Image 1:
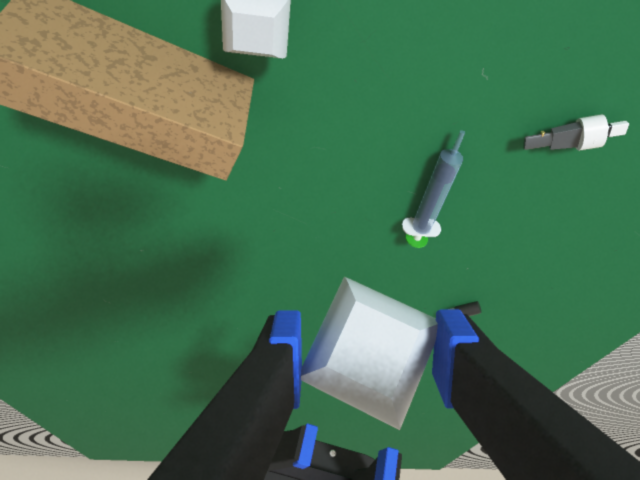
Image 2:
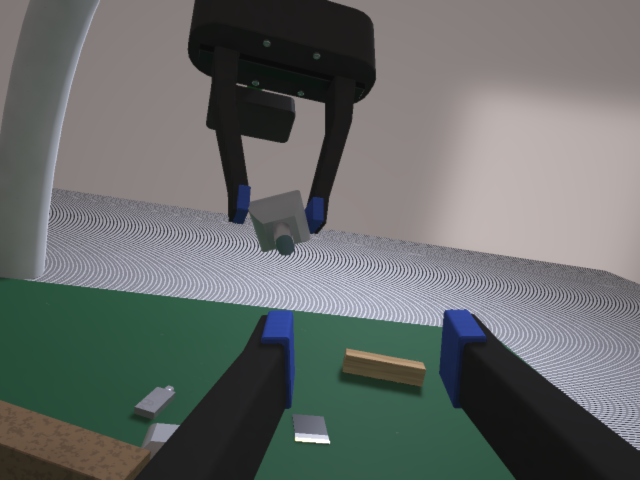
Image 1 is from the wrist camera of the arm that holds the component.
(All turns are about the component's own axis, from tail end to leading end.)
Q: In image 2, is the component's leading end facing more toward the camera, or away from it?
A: Toward

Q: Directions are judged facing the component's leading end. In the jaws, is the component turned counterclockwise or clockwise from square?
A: Counterclockwise
